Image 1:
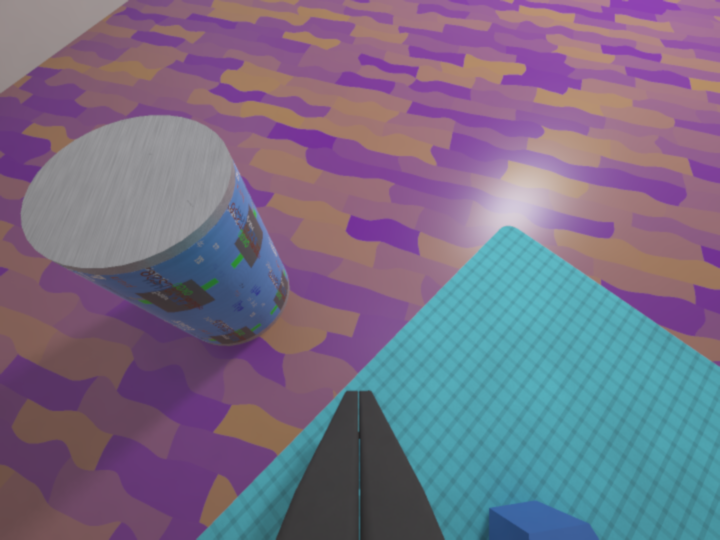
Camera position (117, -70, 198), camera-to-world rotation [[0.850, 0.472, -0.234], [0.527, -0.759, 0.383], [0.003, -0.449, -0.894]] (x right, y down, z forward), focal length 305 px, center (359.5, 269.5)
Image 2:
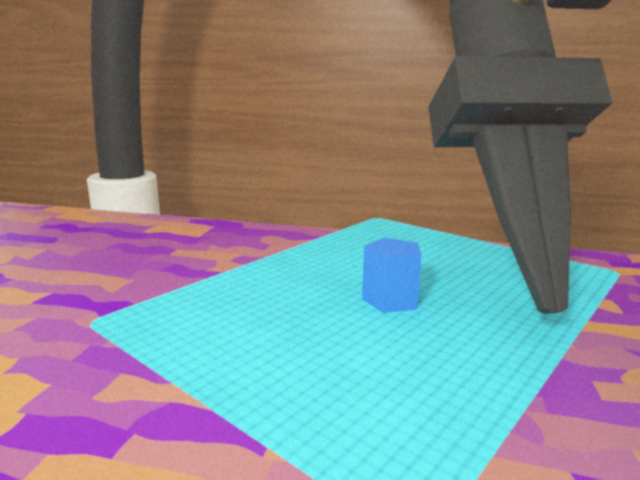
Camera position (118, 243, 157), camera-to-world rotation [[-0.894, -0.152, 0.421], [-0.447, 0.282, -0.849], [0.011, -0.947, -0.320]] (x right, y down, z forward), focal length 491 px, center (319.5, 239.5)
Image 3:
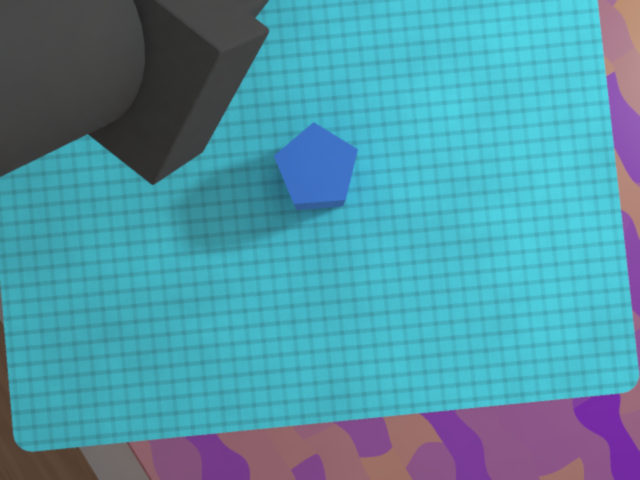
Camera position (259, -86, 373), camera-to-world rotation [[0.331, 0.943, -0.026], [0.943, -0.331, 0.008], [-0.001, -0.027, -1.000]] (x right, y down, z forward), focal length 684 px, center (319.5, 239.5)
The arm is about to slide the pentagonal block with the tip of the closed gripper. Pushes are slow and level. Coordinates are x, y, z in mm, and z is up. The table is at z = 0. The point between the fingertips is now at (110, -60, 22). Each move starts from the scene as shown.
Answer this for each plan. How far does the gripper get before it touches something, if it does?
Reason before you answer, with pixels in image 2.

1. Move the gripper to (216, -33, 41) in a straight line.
Path of the gripper's tip: (553, 312) to (373, 267)
Height above the table: 22 mm to 41 mm
Nothing is in the way.
Answer: All the way

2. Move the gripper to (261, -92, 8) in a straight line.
Path of the gripper's tip: (553, 312) to (346, 271)
Height above the table: 22 mm to 8 mm
After 68 mm, a finger hits the pentagonal block at (418, 244).
Answer: About 68 mm
